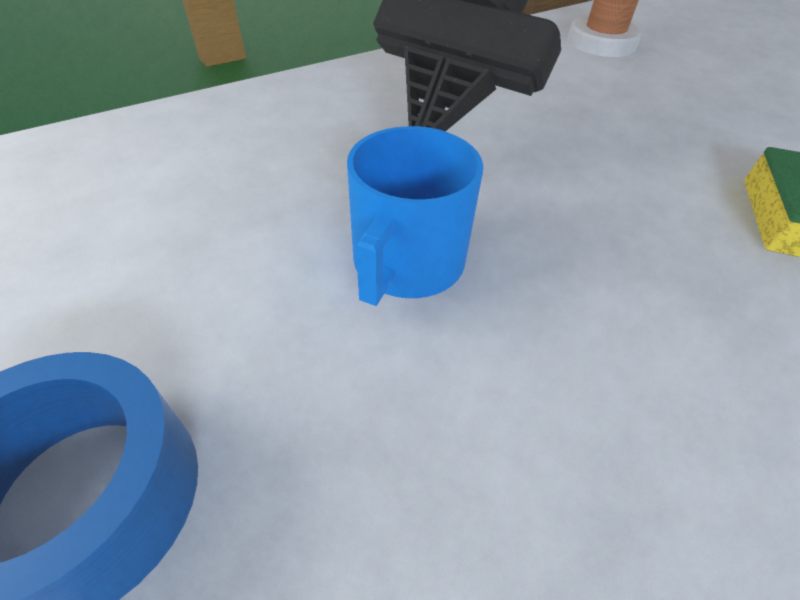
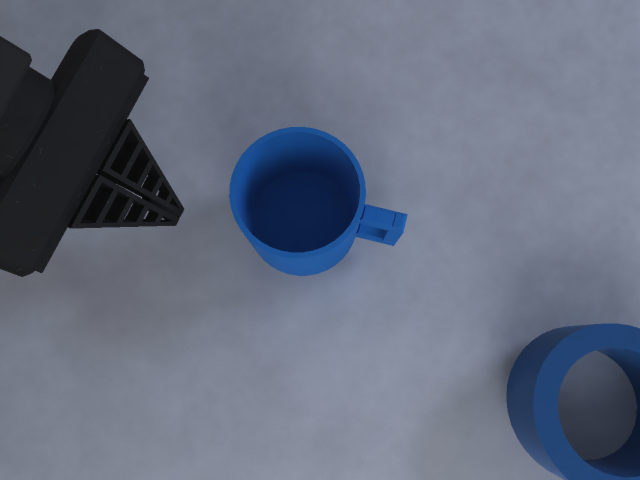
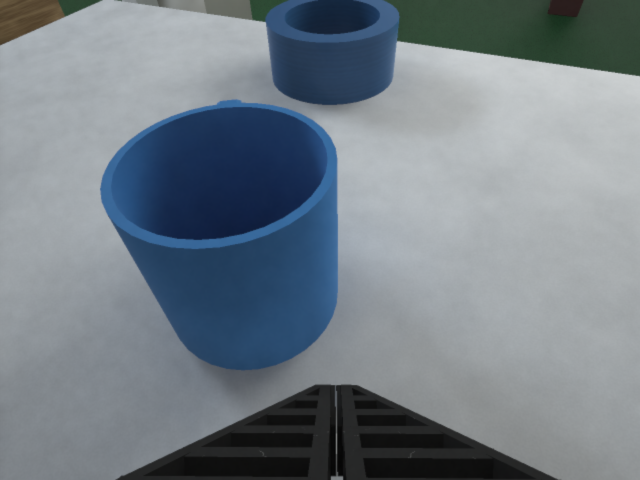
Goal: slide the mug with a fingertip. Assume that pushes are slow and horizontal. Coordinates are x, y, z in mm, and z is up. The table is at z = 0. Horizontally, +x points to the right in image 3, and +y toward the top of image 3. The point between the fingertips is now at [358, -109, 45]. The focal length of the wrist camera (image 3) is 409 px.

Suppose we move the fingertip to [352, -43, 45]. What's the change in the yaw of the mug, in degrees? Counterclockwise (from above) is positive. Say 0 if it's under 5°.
17

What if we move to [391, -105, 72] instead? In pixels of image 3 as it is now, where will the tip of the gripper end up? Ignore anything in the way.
[468, 348]

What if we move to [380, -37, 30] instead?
[382, 252]
